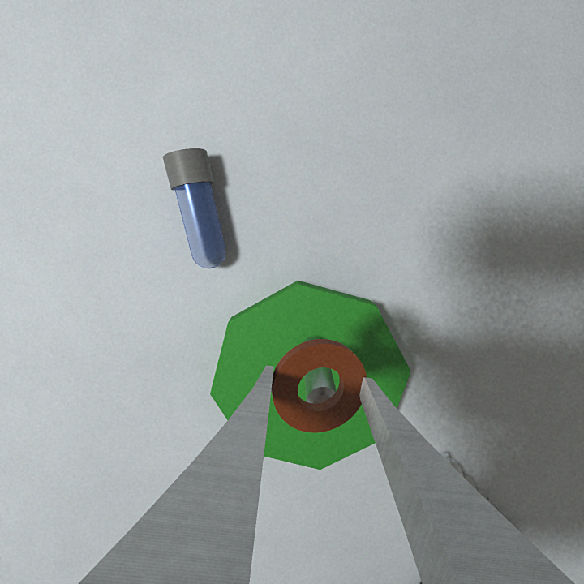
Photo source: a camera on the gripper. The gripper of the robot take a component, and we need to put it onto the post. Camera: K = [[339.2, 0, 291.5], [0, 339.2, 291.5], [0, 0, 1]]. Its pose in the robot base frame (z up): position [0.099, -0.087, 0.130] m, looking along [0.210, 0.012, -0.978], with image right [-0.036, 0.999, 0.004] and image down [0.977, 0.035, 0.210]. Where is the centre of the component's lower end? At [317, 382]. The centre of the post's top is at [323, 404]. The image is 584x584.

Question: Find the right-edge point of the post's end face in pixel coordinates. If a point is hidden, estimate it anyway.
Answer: [333, 403]
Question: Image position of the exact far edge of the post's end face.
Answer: [324, 414]
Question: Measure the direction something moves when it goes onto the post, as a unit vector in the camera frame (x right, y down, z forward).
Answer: [0.00, -0.21, 0.98]
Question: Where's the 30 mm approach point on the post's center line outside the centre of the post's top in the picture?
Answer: [334, 468]
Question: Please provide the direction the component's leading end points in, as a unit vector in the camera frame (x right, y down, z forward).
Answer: [-0.18, -0.22, 0.96]
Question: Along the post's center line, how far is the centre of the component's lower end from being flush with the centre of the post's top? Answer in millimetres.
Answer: 11 mm
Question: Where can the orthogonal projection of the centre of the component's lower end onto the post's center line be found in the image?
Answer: [326, 423]
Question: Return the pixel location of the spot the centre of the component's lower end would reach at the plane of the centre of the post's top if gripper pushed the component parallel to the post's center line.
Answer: [314, 367]
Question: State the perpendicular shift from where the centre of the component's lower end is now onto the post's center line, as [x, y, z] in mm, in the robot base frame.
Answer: [13.5, 3.5, 0.0]
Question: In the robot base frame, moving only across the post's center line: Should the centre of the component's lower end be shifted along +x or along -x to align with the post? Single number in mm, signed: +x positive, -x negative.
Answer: 13
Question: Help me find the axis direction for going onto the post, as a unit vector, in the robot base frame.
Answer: [0.00, 0.00, -1.00]
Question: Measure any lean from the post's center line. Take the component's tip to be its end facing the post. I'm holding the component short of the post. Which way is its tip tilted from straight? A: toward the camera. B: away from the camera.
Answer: A
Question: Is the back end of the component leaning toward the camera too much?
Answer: No
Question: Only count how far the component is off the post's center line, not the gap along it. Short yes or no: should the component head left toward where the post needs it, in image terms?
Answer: No
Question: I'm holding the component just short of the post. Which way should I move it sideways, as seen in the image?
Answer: Right.
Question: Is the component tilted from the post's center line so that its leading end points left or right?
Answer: left
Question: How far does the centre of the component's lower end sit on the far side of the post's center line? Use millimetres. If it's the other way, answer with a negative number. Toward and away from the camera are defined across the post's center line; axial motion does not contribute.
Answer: -14
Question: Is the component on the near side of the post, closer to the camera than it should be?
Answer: Yes
